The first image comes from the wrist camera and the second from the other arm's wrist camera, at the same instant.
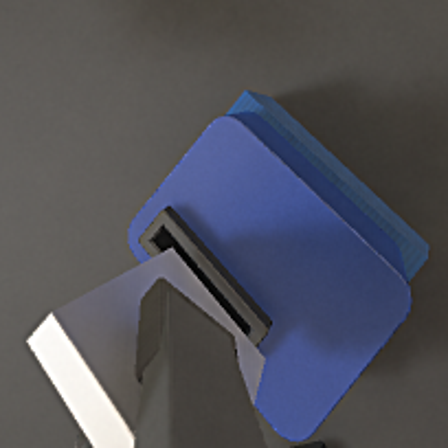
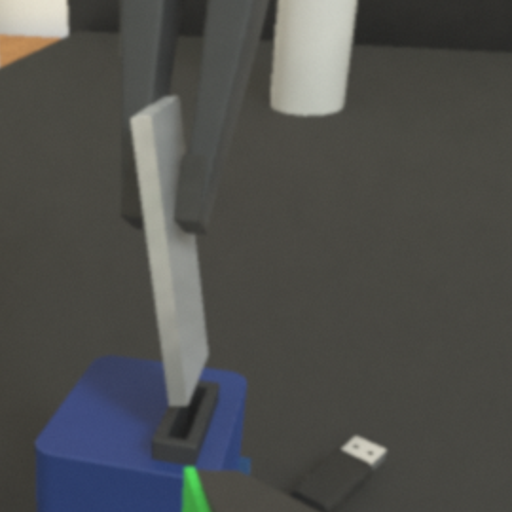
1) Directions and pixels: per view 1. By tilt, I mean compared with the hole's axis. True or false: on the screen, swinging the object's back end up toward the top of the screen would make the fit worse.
True

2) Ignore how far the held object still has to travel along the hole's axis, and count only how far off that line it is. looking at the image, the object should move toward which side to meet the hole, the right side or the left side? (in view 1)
the left side

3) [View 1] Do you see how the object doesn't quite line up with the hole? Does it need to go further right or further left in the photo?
It needs to go further left.

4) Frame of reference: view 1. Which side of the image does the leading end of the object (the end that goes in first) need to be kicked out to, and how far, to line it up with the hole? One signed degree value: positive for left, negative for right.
-5.4°

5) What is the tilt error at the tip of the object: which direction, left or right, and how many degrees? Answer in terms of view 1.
Left, 5.4°

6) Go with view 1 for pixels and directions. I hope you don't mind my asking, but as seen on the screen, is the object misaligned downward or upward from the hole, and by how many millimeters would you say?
Downward, 2.7 mm

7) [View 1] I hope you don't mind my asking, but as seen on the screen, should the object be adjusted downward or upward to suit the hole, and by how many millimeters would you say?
Upward, 2.7 mm
